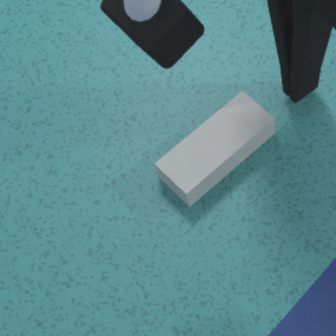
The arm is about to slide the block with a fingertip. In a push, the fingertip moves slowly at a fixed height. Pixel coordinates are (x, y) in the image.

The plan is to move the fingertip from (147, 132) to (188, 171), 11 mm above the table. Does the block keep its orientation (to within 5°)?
No
